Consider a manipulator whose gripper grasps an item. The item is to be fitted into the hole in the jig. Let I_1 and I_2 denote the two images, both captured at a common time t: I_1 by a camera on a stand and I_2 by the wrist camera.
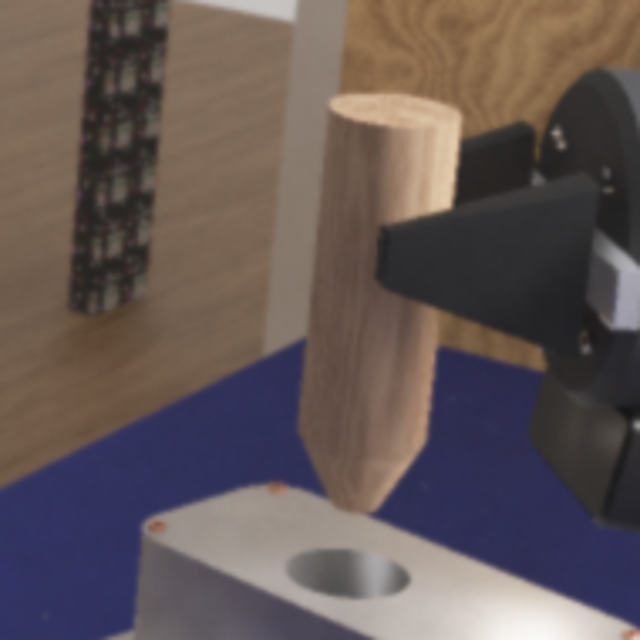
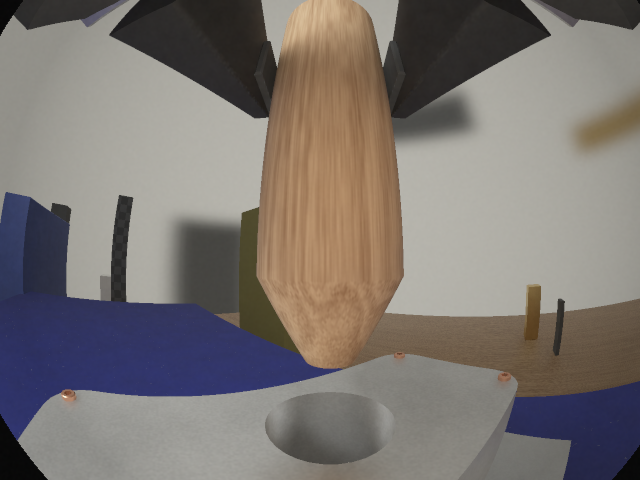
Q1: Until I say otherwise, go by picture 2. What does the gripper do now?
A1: It's lined up and straight, so guide it straight in.
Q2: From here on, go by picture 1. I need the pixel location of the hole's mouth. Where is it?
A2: (347, 573)
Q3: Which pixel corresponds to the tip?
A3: (354, 504)
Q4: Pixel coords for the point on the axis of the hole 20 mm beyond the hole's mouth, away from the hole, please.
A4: (356, 489)
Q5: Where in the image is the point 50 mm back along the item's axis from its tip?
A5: (376, 289)
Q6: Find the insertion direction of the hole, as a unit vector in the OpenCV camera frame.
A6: [-0.09, 0.96, 0.28]
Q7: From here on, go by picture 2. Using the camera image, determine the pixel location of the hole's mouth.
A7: (330, 421)
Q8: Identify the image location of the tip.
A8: (330, 358)
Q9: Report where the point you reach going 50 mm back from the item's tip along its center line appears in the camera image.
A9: (330, 126)
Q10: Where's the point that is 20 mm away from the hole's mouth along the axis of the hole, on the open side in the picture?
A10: (330, 342)
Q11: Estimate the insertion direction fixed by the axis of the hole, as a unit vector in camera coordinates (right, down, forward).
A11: [0.00, 0.98, -0.18]
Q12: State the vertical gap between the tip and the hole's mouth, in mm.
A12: 16.3 mm
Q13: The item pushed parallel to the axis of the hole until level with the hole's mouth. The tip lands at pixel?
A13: (330, 421)
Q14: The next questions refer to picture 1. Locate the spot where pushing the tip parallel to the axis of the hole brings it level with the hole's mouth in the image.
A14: (346, 573)
